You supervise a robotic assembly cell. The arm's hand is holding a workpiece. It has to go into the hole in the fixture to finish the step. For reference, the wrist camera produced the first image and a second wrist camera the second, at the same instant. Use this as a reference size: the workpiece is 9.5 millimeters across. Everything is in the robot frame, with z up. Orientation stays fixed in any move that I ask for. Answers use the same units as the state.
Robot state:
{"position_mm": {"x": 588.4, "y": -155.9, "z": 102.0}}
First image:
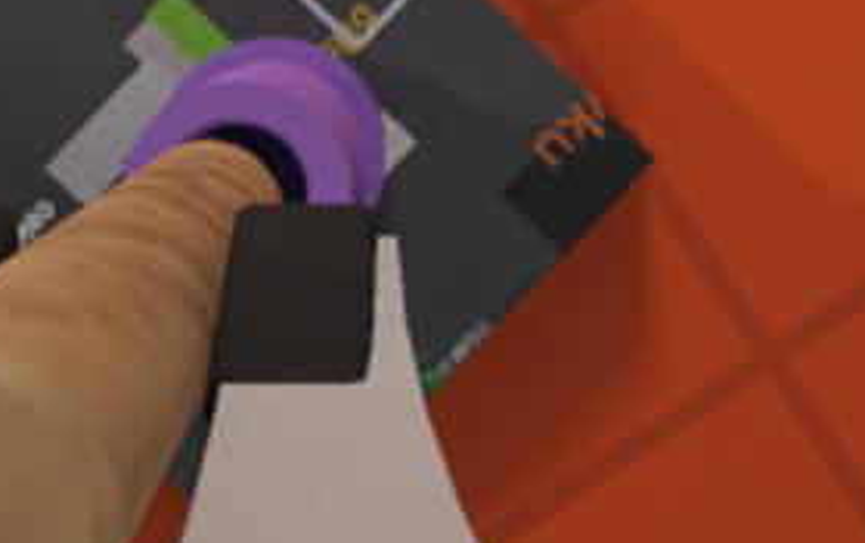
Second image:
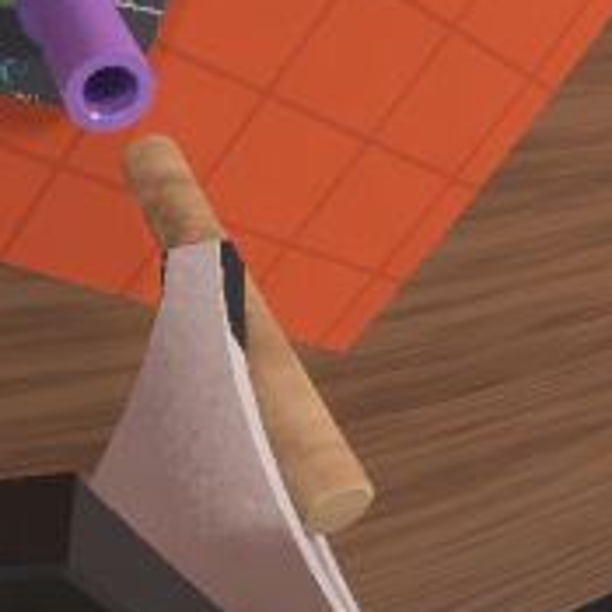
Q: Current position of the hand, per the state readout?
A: {"x": 588.4, "y": -155.9, "z": 102.0}
